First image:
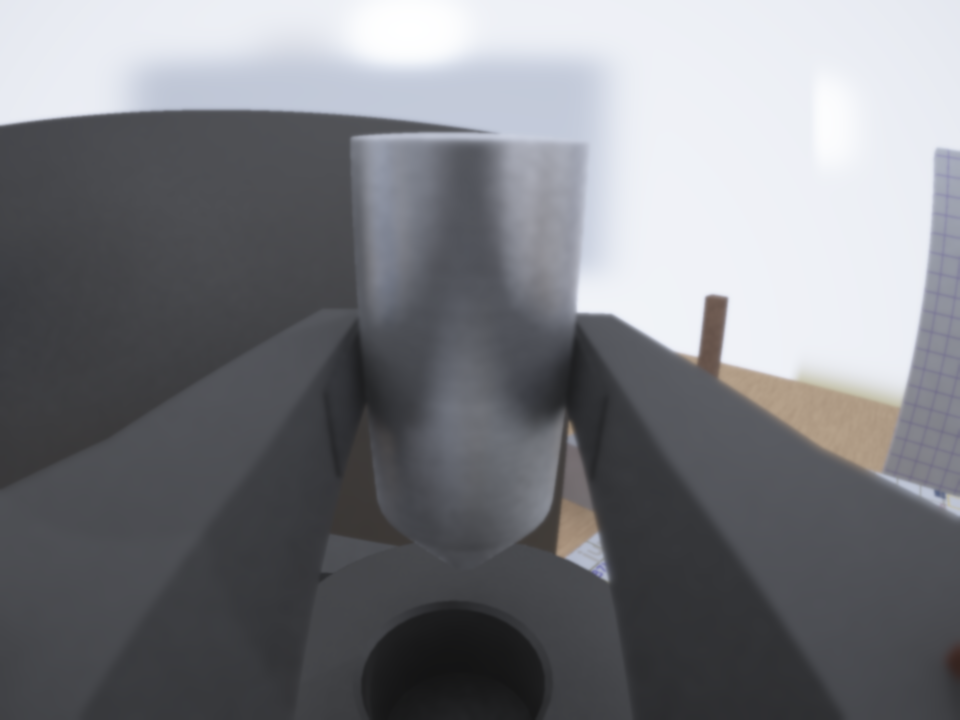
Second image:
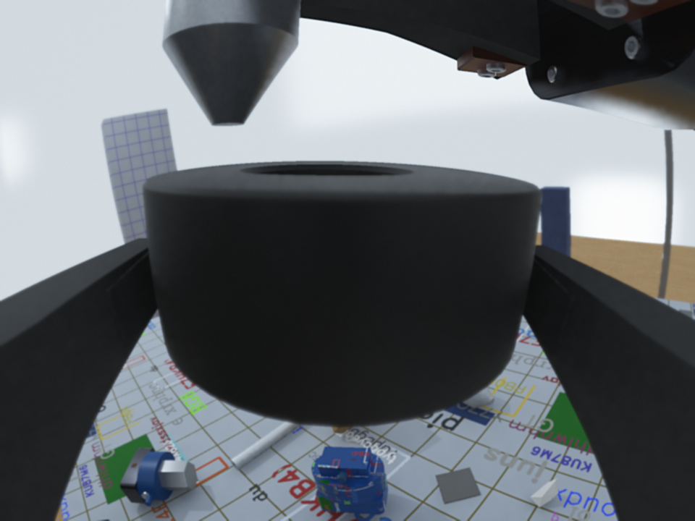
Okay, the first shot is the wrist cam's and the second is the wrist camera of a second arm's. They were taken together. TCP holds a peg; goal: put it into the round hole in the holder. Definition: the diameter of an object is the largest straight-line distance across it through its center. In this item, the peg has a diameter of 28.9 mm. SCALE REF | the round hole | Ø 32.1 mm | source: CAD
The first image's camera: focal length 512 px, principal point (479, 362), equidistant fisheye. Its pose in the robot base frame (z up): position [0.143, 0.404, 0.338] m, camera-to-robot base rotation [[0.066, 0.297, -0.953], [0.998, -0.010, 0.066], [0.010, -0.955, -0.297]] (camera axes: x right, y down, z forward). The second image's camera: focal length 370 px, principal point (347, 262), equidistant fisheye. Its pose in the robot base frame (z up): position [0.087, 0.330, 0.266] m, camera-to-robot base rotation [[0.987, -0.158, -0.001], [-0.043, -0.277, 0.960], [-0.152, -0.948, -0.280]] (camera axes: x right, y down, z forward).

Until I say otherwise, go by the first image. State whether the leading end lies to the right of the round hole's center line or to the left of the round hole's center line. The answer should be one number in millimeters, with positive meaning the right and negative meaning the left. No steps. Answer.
3.9
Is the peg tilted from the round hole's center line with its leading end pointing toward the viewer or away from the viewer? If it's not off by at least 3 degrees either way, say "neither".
neither
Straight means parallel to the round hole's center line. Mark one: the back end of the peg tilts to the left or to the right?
right
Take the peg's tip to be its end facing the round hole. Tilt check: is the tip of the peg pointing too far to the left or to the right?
left
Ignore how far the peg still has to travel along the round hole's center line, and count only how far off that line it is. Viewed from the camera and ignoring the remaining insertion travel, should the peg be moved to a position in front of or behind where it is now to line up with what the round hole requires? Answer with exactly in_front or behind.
in_front
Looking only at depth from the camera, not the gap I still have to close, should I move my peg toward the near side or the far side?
Toward the near side.
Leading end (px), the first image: (464, 556)
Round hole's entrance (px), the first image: (452, 677)
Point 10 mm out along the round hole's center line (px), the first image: (448, 649)
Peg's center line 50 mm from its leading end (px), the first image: (467, 297)
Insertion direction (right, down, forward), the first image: [0.01, 0.89, 0.46]
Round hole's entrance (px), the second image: (326, 168)
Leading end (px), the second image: (227, 124)
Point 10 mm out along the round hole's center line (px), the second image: (327, 118)
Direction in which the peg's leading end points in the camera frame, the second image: [-0.02, 0.96, 0.27]
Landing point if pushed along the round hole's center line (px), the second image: (228, 168)
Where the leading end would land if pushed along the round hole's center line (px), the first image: (465, 586)
